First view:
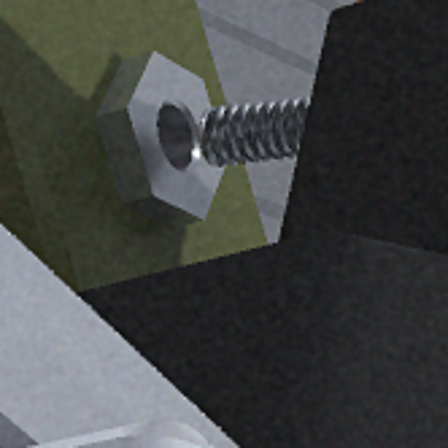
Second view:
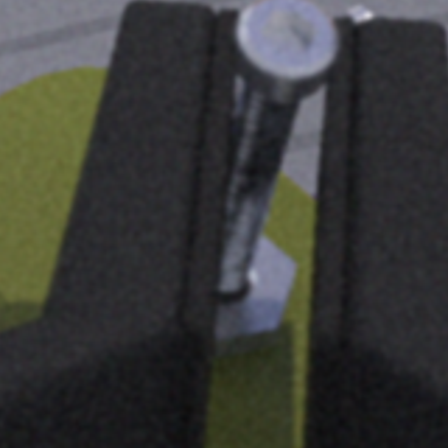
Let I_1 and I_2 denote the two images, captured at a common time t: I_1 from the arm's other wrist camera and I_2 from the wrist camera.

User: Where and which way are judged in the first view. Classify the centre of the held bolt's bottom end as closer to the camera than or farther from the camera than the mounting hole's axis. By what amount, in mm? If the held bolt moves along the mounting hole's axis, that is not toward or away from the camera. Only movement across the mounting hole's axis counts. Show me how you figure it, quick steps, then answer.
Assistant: The first view: tip at [211, 137], mounting hole at [179, 135]
The second view: tip at [223, 269], mounting hole at [222, 279]
Let g be the gap along the axis, d the offset away from the first view's camera, and s the offset downward in the first view
s ≈ 0.7 mm
In the first view it looks 2.0 mm out along the axis: 0.86 g + 0.52 d = 2.0
In the second view it looks 0.1 mm across the axis (right is positive): 0.74 d + 0.67 s = 0.1
Solving: g = 2.6 mm, d = -0.5 mm
Final answer: 0.5 mm closer

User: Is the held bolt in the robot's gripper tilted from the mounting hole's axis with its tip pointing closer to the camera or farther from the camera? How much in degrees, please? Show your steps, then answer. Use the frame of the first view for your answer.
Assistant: Tip at [211, 137]
10 mm back along its center line: [352, 121]
If it were straight, that would be at [346, 100]
The difference has a component of 2.2 px farther from the camera
At about 7.12 px/mm, that's 2.2 / 7.12 = 0.3 mm
Its tail end leans asin(0.3 / 10) = 2° that way, so its tip points closer to the camera
Final answer: 2° closer

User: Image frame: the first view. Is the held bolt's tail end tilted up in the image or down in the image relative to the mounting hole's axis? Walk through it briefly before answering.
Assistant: Tip at [211, 137]
10 mm back along its center line: [352, 121]
If it were straight, that would be at [346, 100]
The difference has a component of 21.6 px down in the image
At about 15.99 px/mm, that's 21.6 / 15.99 = 1.4 mm
Its tail end leans asin(1.4 / 10) = 8° that way, so its tip points up in the image
Final answer: down

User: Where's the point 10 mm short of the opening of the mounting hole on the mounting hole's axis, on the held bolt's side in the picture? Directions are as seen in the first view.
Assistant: [311, 98]

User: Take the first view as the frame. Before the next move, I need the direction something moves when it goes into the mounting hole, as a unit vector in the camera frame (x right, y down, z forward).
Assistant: [-0.90, 0.27, 0.35]

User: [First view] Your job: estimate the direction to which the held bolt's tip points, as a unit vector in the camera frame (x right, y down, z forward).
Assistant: [-0.94, 0.14, 0.32]

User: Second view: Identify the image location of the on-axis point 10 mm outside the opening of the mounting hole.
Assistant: [226, 199]

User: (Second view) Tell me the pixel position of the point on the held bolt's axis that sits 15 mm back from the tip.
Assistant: [254, 158]

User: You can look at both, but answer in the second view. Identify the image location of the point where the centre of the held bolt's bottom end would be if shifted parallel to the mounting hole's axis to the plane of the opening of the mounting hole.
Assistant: [222, 289]

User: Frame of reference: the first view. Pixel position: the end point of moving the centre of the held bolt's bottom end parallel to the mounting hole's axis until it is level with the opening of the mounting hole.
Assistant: [177, 146]
